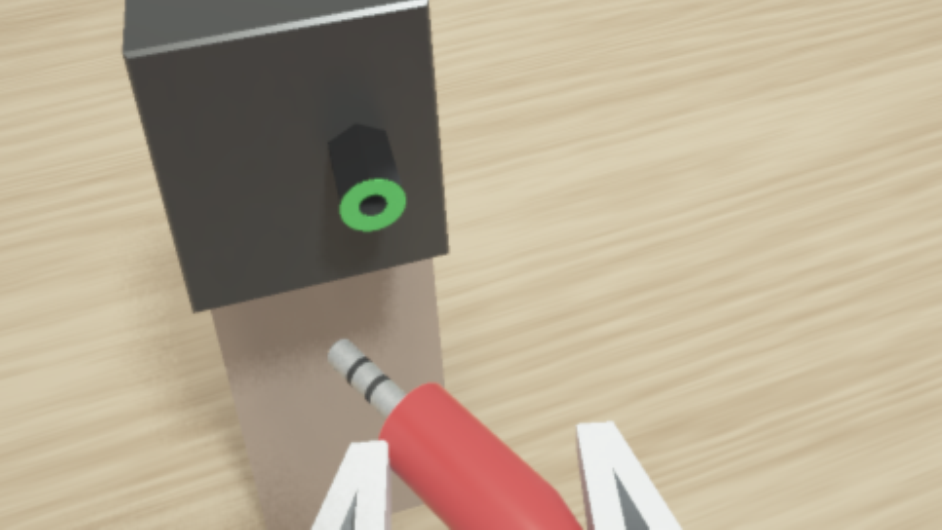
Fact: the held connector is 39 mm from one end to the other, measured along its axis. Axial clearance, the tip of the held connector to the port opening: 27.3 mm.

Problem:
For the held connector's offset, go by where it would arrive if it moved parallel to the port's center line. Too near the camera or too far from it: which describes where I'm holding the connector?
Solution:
Too near the camera.
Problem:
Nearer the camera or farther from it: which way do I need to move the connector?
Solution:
Farther from it.
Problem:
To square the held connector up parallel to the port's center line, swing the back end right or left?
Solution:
Left
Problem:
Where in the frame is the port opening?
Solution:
(373, 205)
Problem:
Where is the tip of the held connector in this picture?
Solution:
(336, 349)
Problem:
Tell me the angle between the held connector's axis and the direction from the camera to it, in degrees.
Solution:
56°
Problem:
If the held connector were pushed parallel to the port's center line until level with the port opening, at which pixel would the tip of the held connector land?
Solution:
(309, 197)
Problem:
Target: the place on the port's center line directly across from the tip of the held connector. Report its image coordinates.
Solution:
(410, 354)
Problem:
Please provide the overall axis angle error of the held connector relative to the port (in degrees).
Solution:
29°
